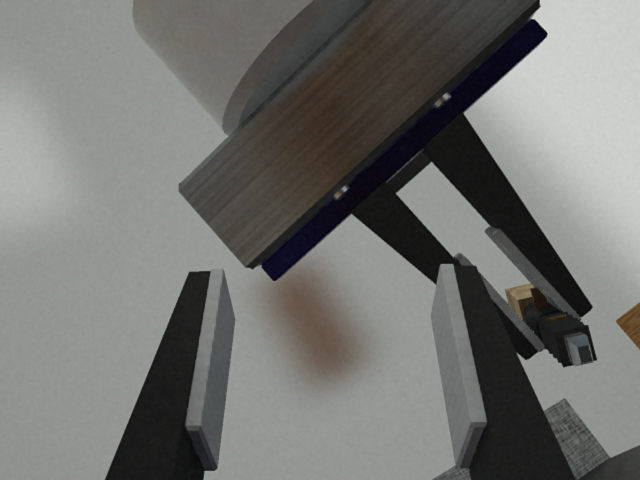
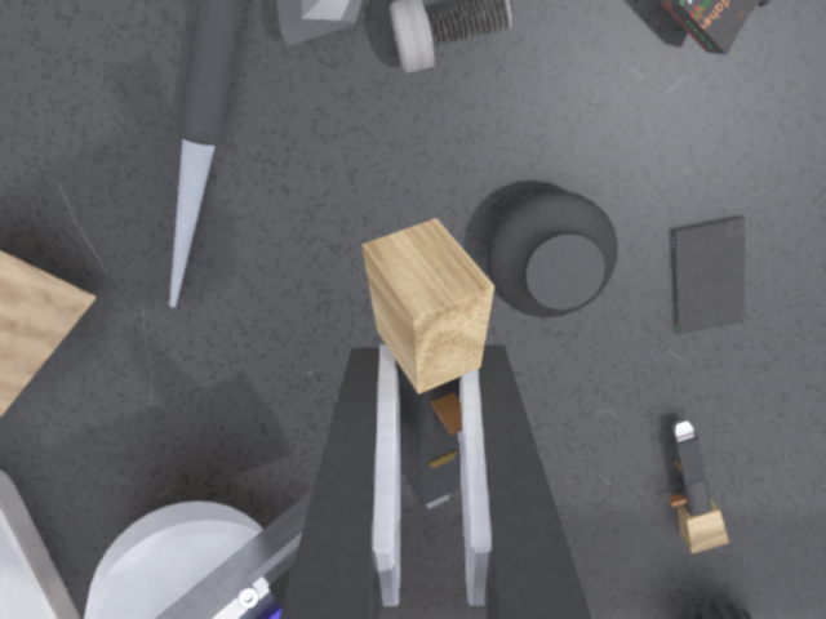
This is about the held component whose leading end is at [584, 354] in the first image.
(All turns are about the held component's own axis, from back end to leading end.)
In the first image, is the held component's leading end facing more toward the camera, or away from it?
toward
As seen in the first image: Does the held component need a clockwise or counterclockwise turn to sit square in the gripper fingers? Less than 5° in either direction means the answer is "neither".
counterclockwise
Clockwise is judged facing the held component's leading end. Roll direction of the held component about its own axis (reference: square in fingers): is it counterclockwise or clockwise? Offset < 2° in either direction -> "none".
clockwise
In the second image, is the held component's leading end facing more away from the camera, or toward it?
away
